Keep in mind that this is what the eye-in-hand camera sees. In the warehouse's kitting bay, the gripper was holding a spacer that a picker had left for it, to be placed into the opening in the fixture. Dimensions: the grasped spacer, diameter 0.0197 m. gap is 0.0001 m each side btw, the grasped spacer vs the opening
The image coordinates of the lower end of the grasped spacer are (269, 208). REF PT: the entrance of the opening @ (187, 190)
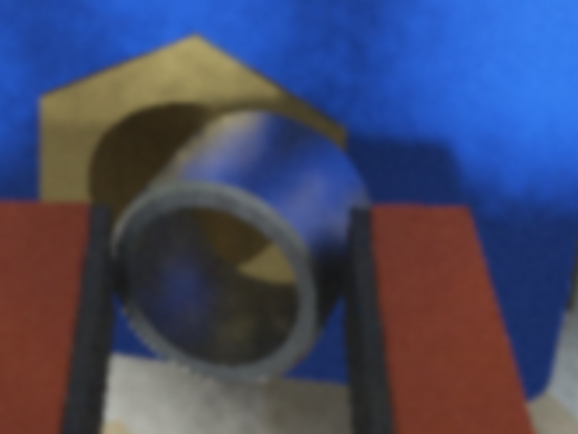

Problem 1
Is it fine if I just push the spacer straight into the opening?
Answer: Not yet. Swing the spacer's back end 14° right, pivoting on its leading end. Shift the spacer 8 mm left and 4 mm away from the camera. Then guide it straight in.
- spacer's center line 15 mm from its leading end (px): (212, 287)
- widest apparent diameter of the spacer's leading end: 211 px
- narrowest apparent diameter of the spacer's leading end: 175 px
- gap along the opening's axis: 5 mm
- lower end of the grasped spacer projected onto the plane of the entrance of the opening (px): (275, 178)
